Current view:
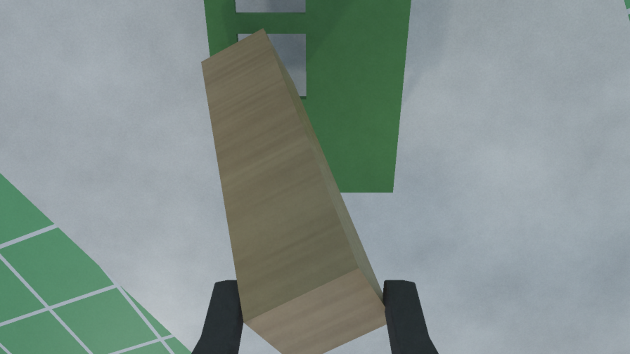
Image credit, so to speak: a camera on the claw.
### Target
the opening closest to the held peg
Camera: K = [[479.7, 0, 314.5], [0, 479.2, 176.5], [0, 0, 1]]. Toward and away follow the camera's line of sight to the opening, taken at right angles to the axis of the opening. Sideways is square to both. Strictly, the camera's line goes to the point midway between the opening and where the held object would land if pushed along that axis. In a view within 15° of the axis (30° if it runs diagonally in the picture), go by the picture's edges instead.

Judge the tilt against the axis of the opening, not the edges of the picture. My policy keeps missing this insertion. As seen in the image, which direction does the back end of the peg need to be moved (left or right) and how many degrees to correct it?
Left, 18 degrees

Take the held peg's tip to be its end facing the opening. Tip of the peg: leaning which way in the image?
Left

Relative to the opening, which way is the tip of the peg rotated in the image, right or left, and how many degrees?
Left, 18 degrees

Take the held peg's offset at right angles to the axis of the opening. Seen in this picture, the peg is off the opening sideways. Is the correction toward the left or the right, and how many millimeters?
Toward the right, 8 mm

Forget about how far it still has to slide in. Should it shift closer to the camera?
Yes

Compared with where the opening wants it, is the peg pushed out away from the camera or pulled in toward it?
Pushed out

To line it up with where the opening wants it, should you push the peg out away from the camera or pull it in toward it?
Pull in

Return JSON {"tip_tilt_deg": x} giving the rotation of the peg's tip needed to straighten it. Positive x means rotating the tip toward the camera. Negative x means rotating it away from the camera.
{"tip_tilt_deg": -7}

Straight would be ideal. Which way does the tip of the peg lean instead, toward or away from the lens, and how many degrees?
Toward the lens, 7°

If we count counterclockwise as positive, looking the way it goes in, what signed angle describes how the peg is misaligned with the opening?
25°

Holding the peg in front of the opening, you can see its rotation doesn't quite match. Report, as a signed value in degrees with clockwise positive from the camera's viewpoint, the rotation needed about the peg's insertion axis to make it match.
+25 degrees

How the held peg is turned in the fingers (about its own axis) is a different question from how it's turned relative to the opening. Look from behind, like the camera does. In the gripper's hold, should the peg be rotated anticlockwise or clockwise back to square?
It should be rotated clockwise by 23 degrees.

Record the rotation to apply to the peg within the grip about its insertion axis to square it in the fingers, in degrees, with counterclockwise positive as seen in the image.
-23°

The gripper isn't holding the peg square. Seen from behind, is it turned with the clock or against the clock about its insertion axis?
It's turned against the clock.
